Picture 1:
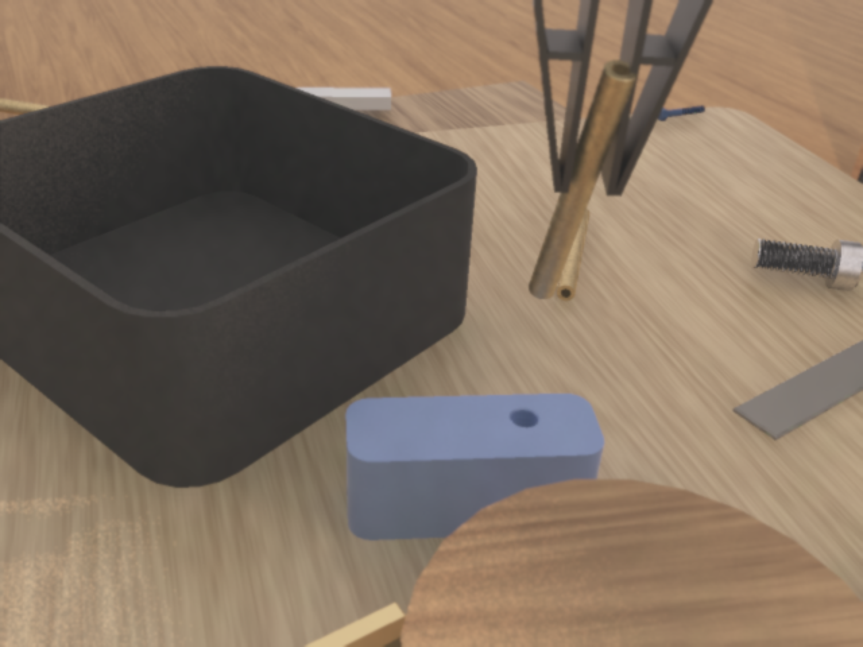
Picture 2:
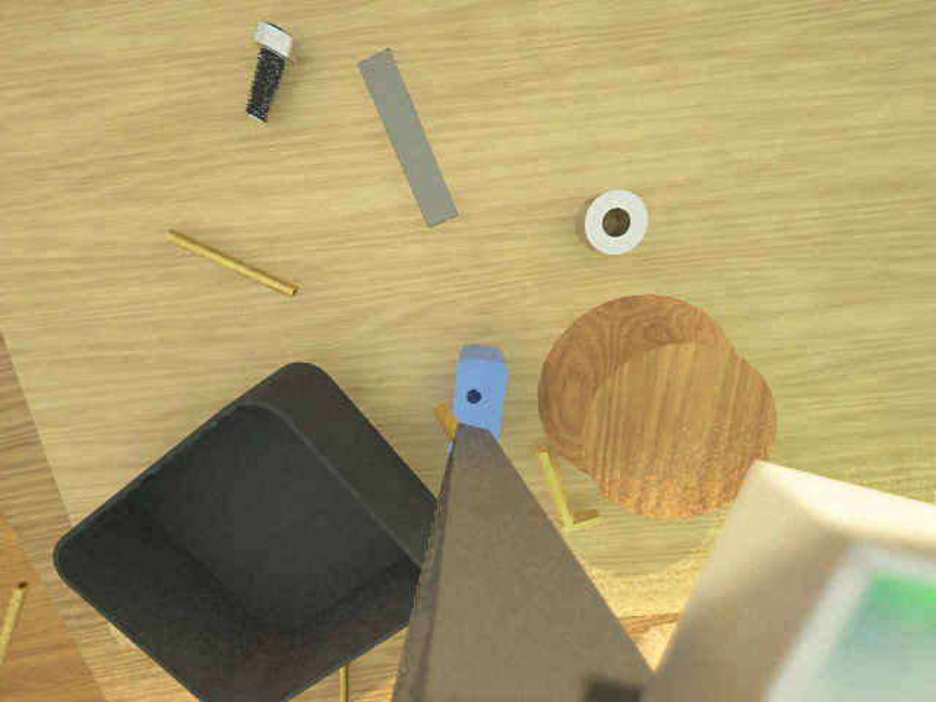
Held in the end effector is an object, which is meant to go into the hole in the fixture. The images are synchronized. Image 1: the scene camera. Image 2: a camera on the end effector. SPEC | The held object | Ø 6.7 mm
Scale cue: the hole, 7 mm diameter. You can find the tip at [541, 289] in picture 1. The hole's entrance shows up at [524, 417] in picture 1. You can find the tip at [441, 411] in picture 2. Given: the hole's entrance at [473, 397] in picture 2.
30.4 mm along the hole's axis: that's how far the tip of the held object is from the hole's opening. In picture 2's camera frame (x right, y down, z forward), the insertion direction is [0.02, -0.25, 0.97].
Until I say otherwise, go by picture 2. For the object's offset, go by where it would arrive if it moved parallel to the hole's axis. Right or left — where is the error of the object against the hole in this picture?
Left

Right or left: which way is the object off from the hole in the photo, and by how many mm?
Left, 13.3 mm

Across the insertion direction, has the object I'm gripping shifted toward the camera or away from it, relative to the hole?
It has shifted toward the camera.

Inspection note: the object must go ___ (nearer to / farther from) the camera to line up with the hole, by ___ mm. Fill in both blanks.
Farther from, 3.6 mm

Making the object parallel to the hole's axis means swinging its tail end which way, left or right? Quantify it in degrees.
17° left

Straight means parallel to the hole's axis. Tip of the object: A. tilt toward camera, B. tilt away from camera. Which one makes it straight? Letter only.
A

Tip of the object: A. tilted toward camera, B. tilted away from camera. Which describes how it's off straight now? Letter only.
B

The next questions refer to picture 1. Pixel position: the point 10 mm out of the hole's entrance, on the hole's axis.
[528, 387]

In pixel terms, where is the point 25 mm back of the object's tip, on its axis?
[567, 217]

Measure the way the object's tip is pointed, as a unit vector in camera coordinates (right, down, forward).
[-0.13, 0.63, 0.77]

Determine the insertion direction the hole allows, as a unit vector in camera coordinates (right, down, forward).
[-0.04, 0.82, 0.56]

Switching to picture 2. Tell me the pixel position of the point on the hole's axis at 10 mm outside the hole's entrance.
[473, 404]

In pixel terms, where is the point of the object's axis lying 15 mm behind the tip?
[450, 424]

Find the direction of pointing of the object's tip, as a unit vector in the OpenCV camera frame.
[-0.27, -0.21, 0.94]

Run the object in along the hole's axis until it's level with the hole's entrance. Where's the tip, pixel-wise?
[446, 386]

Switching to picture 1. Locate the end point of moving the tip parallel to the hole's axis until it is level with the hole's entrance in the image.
[528, 384]

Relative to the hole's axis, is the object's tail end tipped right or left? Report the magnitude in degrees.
8° right

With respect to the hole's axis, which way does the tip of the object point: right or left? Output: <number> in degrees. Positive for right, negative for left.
-8
